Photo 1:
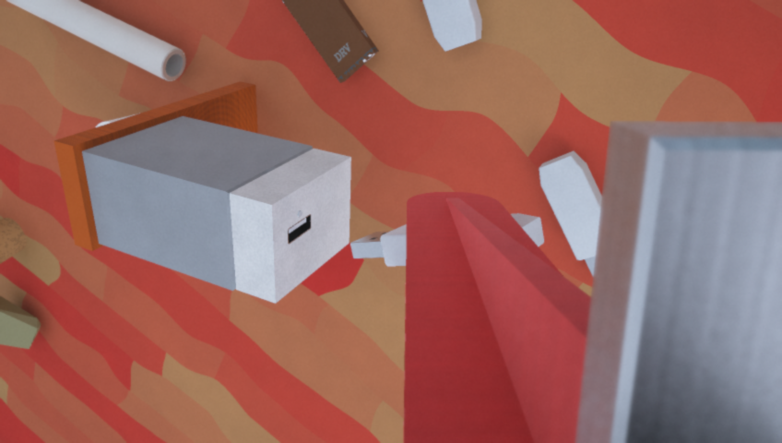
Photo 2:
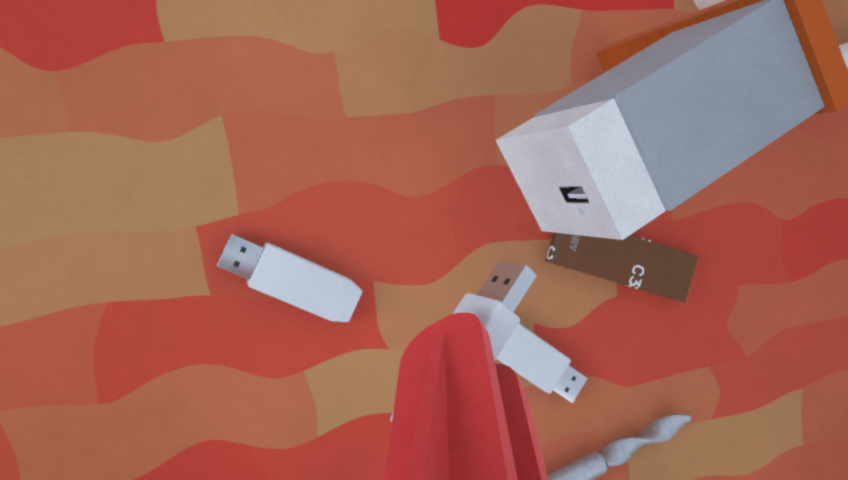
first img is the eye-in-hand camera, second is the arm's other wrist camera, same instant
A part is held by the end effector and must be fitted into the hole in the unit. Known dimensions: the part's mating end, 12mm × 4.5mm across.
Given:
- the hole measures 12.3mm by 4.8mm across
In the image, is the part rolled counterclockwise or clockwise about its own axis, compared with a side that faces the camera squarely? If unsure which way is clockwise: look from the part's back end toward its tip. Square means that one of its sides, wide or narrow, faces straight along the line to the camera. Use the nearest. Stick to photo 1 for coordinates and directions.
Counterclockwise

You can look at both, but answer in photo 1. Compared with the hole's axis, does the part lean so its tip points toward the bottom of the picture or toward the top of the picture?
Down

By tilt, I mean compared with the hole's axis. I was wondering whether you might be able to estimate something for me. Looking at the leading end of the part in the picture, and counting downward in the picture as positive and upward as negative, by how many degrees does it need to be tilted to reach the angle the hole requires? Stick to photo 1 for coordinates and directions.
-14.5°

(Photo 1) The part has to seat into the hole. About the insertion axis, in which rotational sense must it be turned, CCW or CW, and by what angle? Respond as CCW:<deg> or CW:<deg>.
CCW:7.8

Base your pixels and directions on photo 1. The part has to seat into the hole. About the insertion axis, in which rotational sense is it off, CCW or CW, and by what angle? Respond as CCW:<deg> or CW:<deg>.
CW:7.8

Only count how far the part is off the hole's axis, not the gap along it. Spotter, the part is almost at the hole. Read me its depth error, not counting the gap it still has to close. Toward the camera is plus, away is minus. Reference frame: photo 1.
+10.0 mm

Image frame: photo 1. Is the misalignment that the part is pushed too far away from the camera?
No

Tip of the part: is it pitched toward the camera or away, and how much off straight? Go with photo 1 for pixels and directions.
Away, 17.5°
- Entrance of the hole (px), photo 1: (299, 228)
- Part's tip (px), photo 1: (364, 244)
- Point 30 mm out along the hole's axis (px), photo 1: (386, 254)
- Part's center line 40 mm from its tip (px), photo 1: (493, 238)
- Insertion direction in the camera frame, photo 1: [-0.89, -0.24, 0.38]
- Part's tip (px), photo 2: (518, 267)
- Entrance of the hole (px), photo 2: (573, 194)
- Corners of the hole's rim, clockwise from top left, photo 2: (559, 187), (581, 186), (589, 202), (566, 202)
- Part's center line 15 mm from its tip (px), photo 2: (486, 315)
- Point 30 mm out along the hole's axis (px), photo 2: (485, 251)
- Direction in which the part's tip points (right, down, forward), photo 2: [0.56, -0.80, 0.23]
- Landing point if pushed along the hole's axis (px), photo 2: (598, 214)
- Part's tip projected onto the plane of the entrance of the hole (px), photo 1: (283, 221)

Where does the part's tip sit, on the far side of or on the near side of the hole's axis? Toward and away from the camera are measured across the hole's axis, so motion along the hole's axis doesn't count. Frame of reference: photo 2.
Near side
